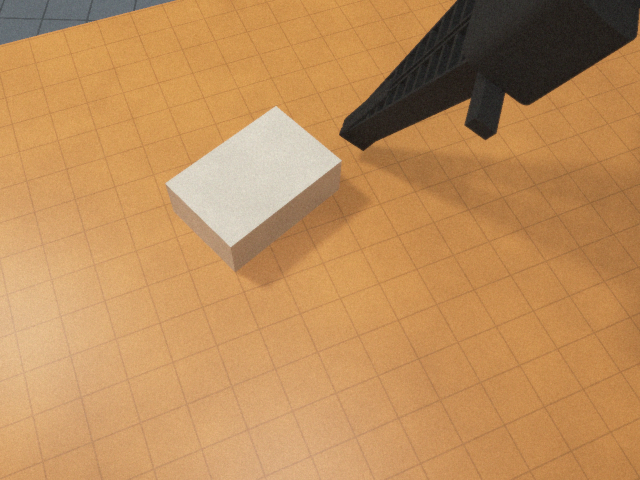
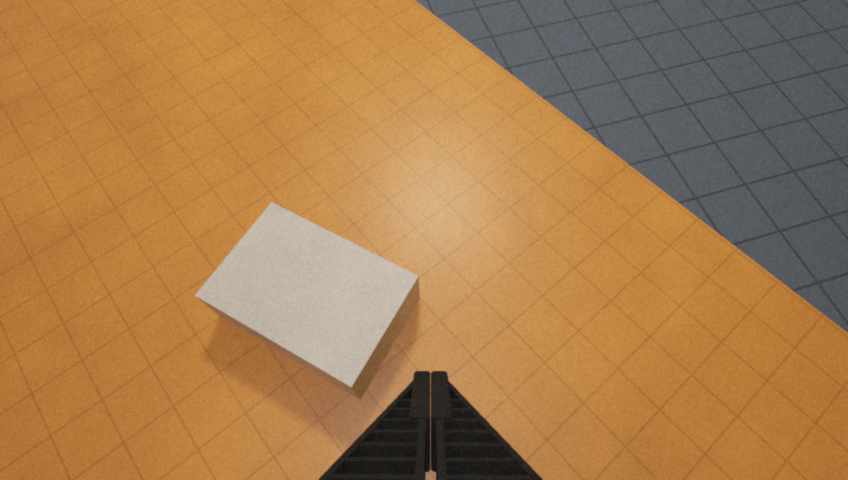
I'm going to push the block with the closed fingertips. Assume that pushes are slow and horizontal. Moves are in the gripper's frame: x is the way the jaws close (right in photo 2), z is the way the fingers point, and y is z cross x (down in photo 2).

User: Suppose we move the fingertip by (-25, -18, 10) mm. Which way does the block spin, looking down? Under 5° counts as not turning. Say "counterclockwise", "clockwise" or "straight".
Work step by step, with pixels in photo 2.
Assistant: The push goes from (430, 392) to (360, 335).
In photo 2, it goes mostly left.
The center of mass is at (314, 297).
The push's line passes through the center of mass.
Pushing left, through the center of mass, slides it with almost no turn.
Answer: straight

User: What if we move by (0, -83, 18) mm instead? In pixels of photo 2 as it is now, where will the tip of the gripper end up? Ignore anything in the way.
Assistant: (430, 158)

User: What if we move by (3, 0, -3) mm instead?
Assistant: (440, 395)
